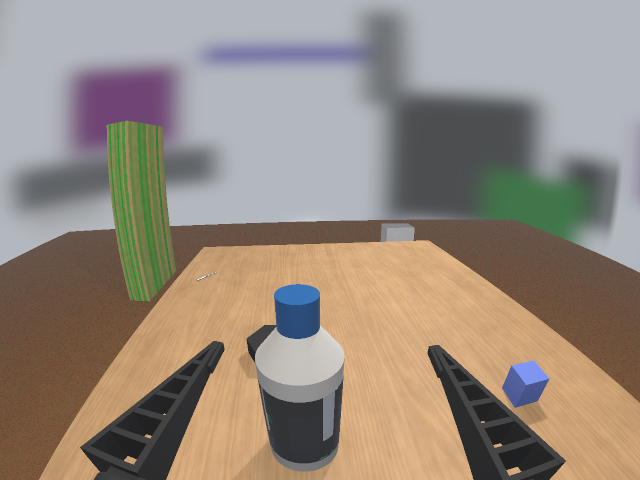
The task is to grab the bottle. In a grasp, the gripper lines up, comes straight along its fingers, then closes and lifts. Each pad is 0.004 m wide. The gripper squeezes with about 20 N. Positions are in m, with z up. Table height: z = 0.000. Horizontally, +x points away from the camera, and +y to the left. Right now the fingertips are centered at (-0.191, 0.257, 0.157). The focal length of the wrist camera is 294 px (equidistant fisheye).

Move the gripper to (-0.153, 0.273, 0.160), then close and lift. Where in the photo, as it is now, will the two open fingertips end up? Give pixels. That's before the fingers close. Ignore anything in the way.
(215, 300) and (378, 305)

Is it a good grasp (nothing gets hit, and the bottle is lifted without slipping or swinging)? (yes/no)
no

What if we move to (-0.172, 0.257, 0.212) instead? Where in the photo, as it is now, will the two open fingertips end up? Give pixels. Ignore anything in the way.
(222, 218) and (430, 219)

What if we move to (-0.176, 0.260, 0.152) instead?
(228, 336) and (410, 340)

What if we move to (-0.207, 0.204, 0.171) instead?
(345, 346) and (544, 330)

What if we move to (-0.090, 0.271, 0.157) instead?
(244, 265) and (365, 267)

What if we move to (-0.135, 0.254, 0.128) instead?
(258, 330) and (397, 332)

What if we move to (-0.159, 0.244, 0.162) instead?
(261, 304) and (431, 305)

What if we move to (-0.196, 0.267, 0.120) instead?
(215, 404) and (396, 413)

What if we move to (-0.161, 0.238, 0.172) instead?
(271, 289) and (446, 290)
